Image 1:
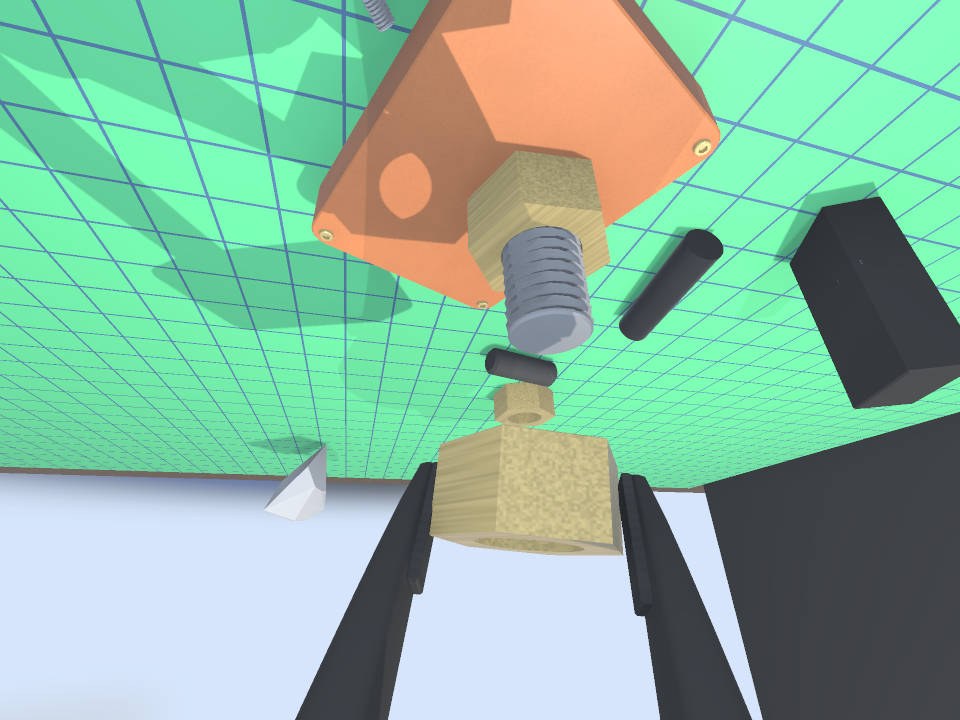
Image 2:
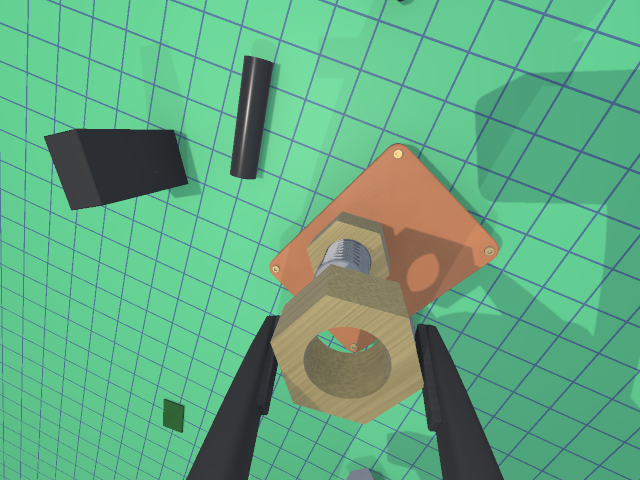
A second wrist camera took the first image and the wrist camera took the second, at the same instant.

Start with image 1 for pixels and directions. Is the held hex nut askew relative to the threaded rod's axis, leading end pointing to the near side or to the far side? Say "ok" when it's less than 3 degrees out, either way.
ok
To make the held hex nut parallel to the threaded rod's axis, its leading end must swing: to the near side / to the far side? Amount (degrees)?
2 degrees to the near side
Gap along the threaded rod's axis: 31.7 mm
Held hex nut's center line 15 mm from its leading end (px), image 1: (528, 519)
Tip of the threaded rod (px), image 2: (339, 285)
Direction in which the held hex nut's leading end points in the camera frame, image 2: [0.12, -0.33, 0.94]
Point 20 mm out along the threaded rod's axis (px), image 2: (331, 308)
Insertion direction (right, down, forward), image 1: [-0.02, -0.89, 0.46]
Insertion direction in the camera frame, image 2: [0.23, -0.30, 0.93]
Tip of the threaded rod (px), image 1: (550, 336)
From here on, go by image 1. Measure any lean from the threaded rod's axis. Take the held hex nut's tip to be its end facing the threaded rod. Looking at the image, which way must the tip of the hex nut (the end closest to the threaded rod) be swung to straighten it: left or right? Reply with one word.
left
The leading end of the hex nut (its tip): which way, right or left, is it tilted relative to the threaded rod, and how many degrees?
Right, 6°
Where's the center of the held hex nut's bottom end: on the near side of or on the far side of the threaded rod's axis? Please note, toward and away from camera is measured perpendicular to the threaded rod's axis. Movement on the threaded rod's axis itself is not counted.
Far side
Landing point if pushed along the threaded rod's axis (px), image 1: (521, 341)
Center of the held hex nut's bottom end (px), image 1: (530, 454)
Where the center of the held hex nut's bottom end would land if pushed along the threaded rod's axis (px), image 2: (357, 282)
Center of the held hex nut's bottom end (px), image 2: (348, 322)
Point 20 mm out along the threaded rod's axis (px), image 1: (558, 405)
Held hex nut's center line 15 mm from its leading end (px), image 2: (347, 351)
